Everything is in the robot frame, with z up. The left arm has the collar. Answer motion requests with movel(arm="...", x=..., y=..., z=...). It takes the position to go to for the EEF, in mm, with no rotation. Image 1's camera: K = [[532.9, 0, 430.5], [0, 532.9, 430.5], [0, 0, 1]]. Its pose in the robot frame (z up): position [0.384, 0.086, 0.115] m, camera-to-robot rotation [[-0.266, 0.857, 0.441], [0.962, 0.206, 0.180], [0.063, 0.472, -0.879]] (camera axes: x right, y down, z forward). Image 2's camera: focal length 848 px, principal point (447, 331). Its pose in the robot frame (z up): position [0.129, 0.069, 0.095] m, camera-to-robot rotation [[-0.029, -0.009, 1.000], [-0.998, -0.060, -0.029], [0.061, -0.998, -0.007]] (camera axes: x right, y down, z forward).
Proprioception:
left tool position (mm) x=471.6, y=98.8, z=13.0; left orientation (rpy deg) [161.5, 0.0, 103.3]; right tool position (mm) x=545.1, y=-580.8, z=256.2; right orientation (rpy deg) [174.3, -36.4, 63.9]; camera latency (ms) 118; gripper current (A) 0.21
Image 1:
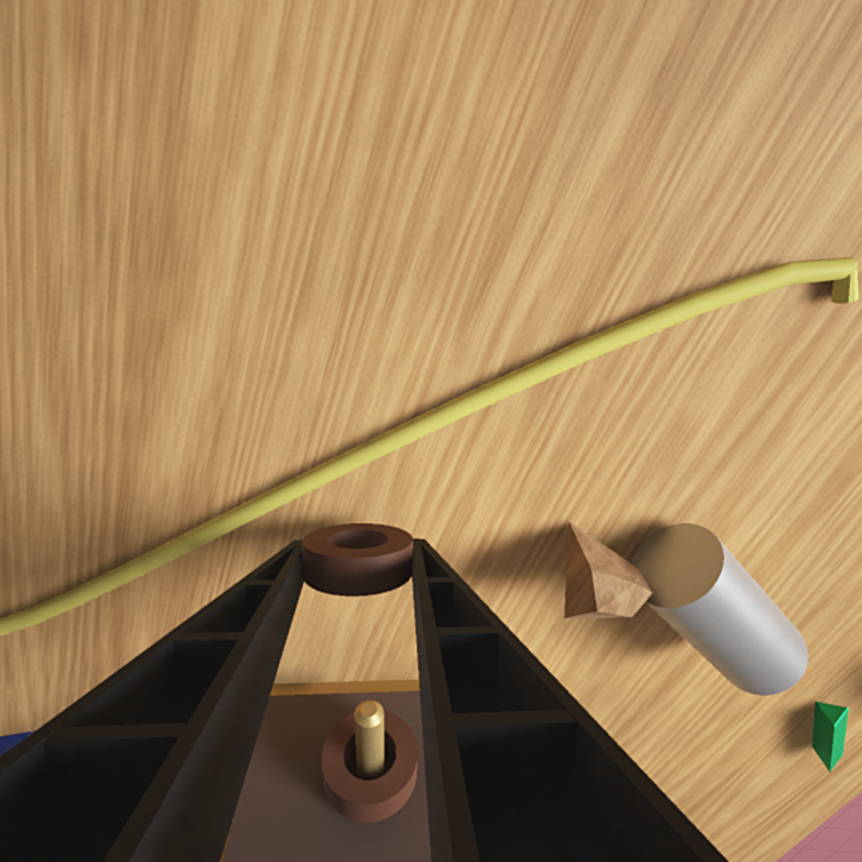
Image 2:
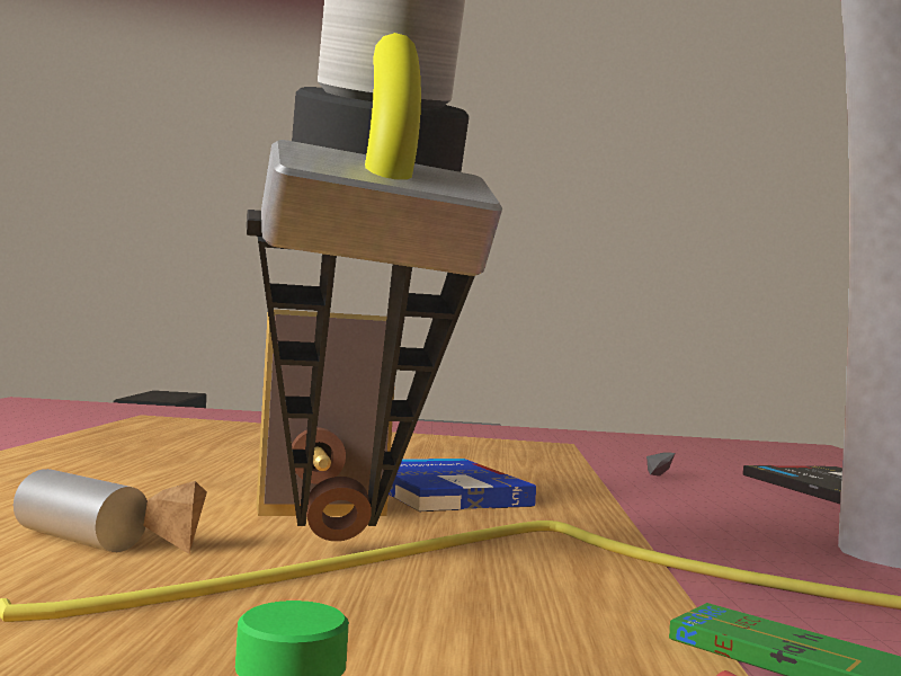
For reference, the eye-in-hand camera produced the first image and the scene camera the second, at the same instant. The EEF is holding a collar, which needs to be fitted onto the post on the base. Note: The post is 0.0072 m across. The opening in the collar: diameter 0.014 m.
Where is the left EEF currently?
x=471.6, y=98.8, z=13.0

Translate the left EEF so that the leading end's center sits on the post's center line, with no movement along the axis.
movel(arm="left", x=471.1, y=101.0, z=22.6)
